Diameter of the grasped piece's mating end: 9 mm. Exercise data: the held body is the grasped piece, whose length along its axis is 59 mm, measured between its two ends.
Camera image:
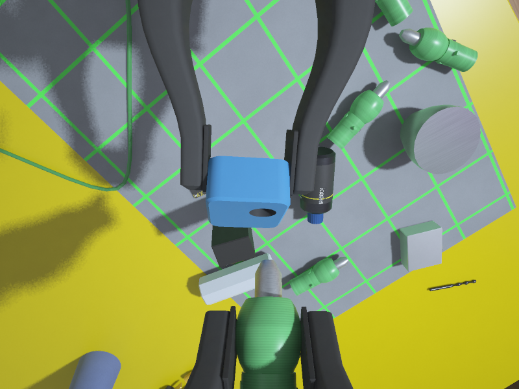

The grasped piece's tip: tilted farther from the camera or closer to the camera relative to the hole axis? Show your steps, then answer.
If it were straight, the grasped piece would be seen about 80° from end-on
It's seen about 76° from end-on
Its back end leans 80 - 76 = 4° closer to the camera, so its tip points farther from the camera
So: Farther
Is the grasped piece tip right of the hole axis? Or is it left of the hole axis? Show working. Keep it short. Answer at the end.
Tip at (268, 261), hole at (262, 212)
Gap along the axis ≈ 17.4 mm
Pushed straight in, it lands at (268, 212)
Its miss has a component of 5.3 px right
Scale that way ≈ 2.75 px/mm
Offset = 5.3 / 2.75 = 1.9 mm
So: Right
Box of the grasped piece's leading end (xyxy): [261, 259, 274, 262]
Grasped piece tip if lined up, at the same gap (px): (262, 261)
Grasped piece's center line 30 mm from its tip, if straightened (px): (268, 358)
